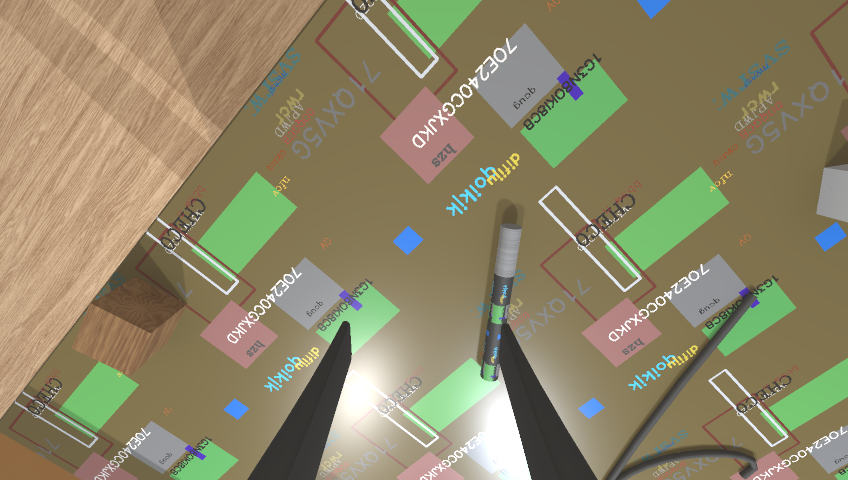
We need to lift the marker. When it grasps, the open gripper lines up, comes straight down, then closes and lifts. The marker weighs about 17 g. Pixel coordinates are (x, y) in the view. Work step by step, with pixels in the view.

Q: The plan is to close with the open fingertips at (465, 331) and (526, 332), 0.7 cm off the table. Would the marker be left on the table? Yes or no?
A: Way in: clear.
The fingers overlap it by 0.9 cm from their tips.
Width at the pads: 1.6 cm
Once gripped, the pads press on it head-on.
Weight: about 17 g
Center of mass: (499, 305), 2.6 cm horizontally from the middle of where it's gripped
The pads can hold that.
Answer: No
